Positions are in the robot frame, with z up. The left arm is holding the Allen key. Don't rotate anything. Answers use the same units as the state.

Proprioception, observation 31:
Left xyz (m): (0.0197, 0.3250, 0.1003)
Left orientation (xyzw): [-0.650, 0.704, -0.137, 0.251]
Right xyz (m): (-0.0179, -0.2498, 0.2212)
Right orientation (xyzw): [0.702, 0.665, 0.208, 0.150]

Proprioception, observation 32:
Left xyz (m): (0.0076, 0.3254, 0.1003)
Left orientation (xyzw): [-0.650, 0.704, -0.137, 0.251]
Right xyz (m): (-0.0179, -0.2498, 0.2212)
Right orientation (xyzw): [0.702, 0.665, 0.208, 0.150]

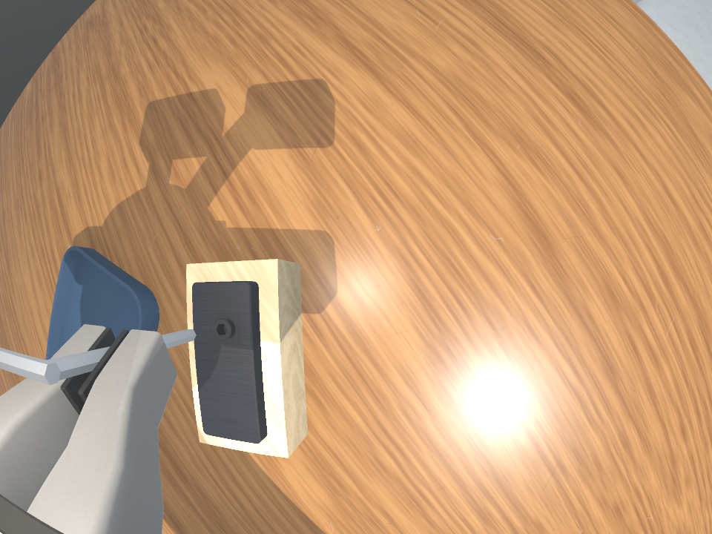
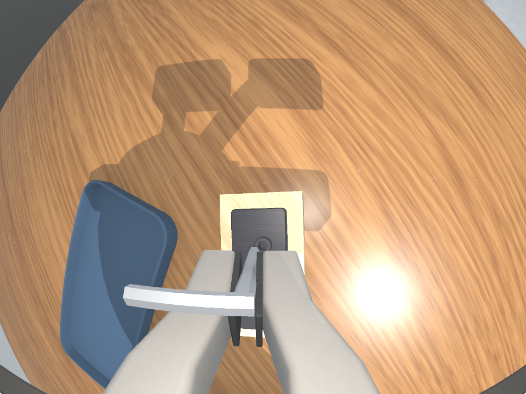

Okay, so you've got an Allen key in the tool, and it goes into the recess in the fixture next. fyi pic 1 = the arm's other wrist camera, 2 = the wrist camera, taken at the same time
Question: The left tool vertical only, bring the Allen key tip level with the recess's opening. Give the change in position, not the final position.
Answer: (0.0000, 0.0000, -0.0212)
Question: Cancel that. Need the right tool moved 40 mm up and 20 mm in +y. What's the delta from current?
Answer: (0.0000, 0.0200, 0.0400)
